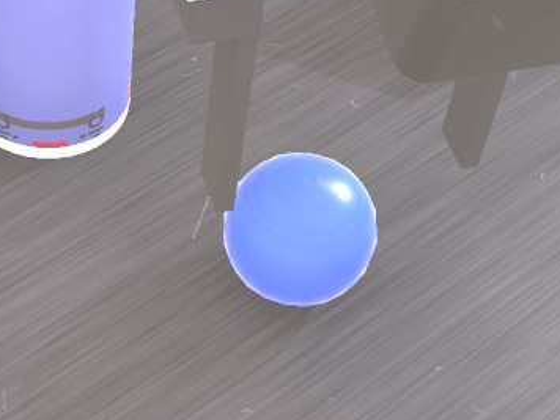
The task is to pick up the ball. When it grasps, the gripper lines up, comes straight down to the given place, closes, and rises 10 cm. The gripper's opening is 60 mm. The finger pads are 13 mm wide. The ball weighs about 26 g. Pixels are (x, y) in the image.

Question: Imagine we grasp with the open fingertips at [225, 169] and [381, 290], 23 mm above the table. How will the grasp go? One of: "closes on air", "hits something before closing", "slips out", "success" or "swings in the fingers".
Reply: success
